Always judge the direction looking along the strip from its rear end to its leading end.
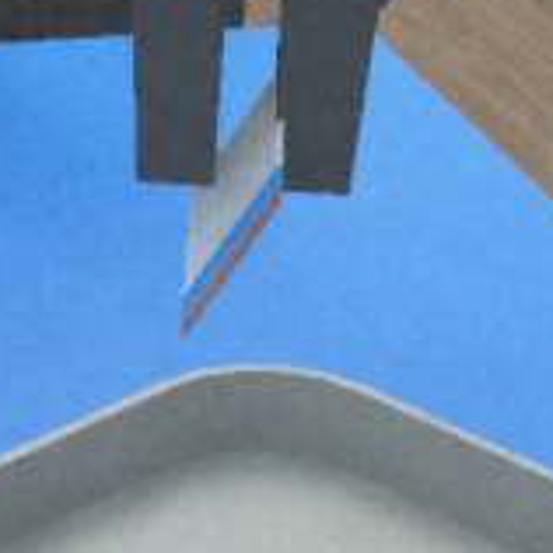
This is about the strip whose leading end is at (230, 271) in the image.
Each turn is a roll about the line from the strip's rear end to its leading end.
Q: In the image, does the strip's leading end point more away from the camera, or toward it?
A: Toward
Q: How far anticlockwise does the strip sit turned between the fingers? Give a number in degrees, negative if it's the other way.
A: 28
